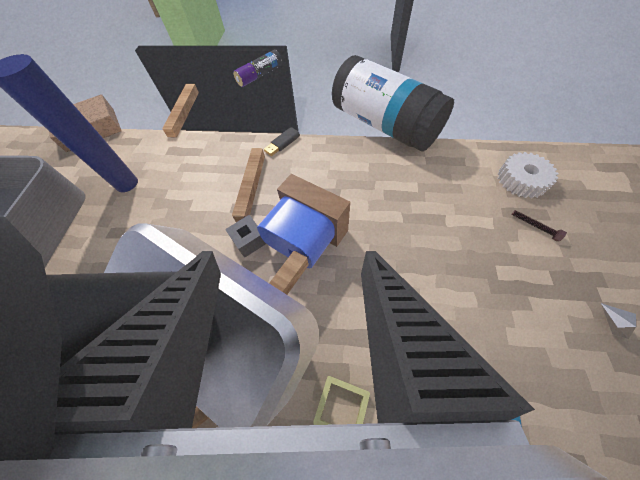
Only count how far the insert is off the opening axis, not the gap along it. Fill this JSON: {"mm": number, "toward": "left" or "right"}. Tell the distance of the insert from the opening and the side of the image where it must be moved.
{"mm": 5.1, "toward": "left"}
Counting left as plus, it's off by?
-5.1 mm
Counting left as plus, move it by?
5.1 mm
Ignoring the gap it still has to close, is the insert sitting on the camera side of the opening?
Yes
